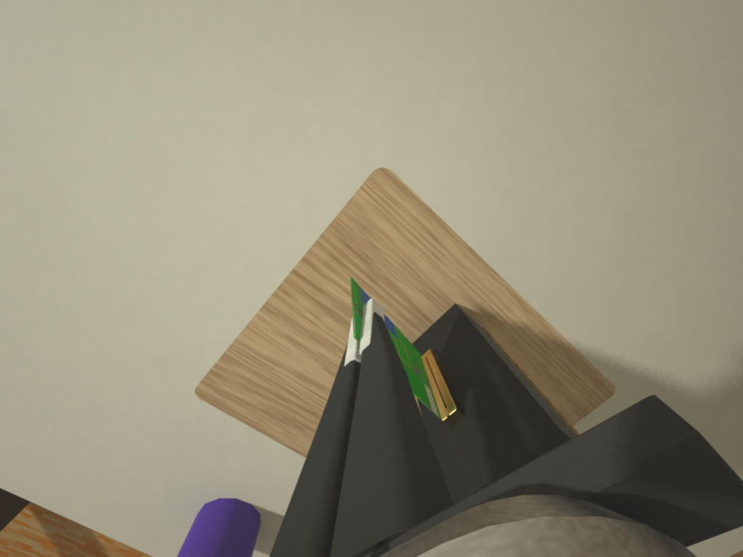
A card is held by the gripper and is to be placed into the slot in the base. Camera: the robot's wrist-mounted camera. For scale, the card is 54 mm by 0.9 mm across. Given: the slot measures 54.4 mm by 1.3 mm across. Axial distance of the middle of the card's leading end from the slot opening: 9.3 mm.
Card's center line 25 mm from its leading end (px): [410, 362]
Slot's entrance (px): [434, 379]
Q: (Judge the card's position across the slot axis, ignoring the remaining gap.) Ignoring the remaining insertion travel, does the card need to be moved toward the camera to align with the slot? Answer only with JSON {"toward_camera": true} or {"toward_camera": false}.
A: {"toward_camera": false}
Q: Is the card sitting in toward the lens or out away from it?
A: in
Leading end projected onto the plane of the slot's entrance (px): [438, 389]
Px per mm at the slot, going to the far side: 0.9
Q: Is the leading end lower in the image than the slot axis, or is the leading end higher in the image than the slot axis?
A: Lower
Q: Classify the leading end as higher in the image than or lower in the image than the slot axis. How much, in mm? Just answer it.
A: 4.1 mm lower
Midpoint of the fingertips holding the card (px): [367, 312]
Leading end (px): [429, 382]
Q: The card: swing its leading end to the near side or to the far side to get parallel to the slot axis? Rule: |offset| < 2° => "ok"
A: Near side
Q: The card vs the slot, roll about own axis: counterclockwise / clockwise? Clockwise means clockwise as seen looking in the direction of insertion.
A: Clockwise
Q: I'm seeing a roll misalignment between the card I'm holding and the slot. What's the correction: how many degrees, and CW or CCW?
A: 6° CCW
